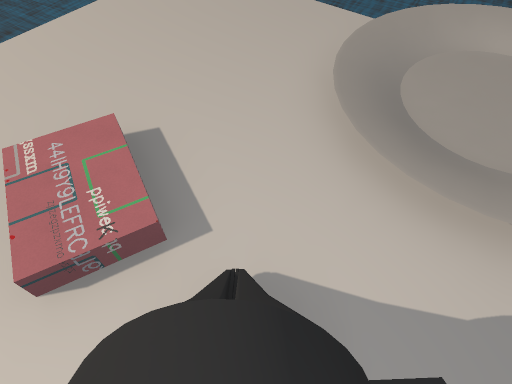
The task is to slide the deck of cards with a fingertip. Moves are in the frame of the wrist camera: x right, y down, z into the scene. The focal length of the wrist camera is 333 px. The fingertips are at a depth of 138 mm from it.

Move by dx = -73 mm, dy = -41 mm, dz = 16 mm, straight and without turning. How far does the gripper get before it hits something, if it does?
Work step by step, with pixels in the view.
Path of the gripper's tip: [236, 281] to [79, 183]
Height above the table: 5 mm to 18 mm
After 37 mm, a finger hits the deck of cards at [152, 223].
Answer: About 37 mm
